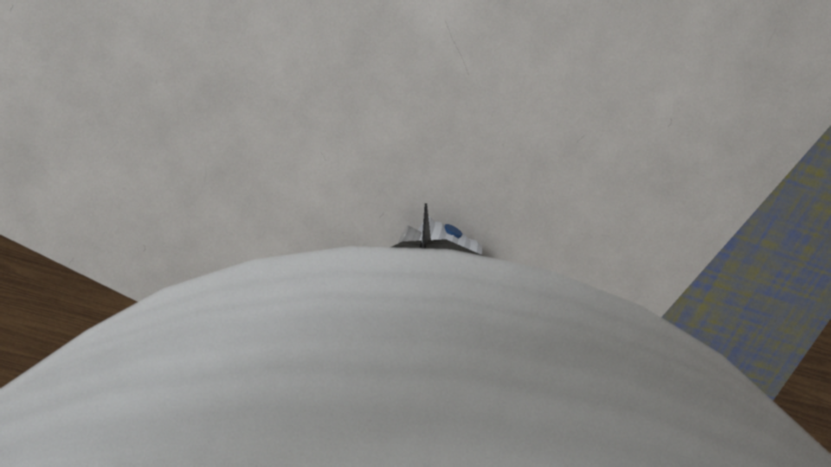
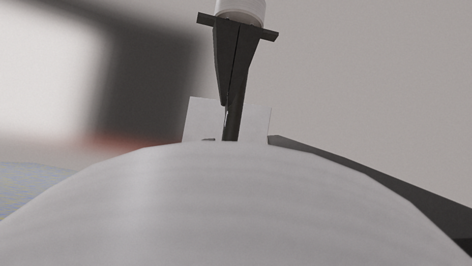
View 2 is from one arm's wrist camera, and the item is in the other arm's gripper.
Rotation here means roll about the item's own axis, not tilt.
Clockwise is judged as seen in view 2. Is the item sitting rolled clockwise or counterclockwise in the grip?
Counterclockwise
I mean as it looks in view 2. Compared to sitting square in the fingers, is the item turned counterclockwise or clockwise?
Counterclockwise
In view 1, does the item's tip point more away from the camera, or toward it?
Away
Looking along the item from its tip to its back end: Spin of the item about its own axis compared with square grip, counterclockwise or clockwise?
Counterclockwise
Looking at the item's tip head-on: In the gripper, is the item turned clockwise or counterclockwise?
Counterclockwise
